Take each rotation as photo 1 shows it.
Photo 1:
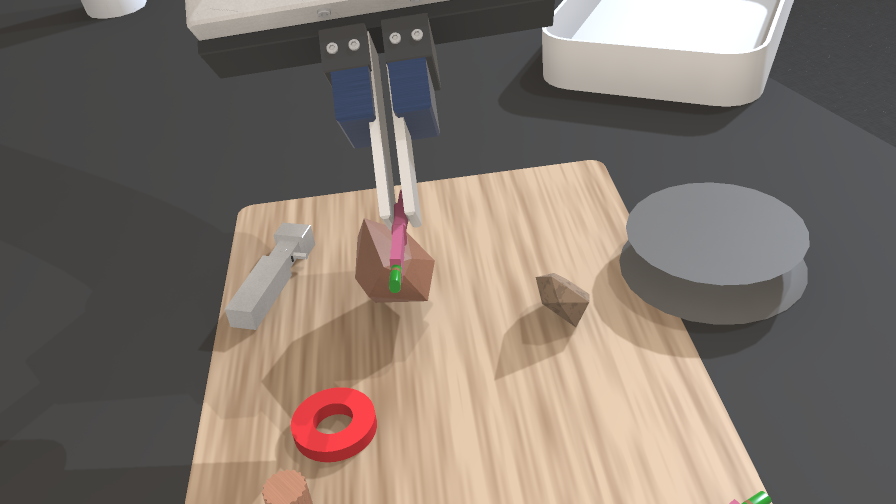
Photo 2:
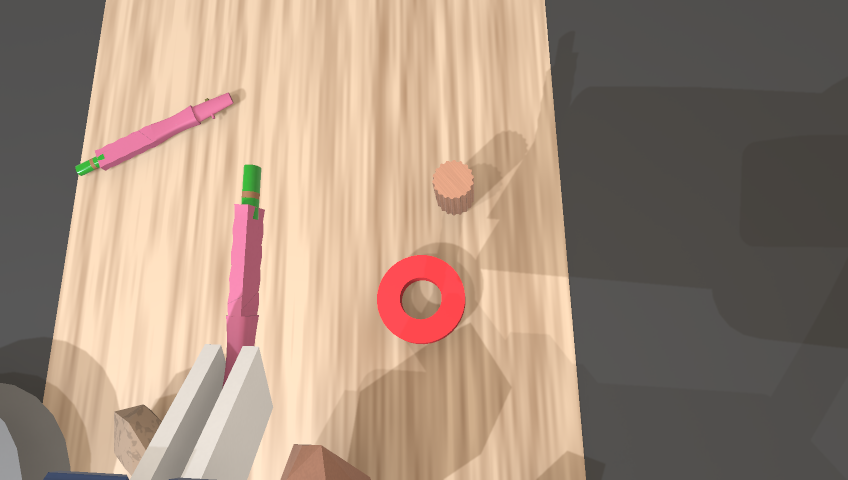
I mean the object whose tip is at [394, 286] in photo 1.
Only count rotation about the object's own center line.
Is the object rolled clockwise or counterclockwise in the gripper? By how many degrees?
clockwise, 6°
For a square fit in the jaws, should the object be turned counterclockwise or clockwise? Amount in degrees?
counterclockwise, 6°
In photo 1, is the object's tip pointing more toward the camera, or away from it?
toward
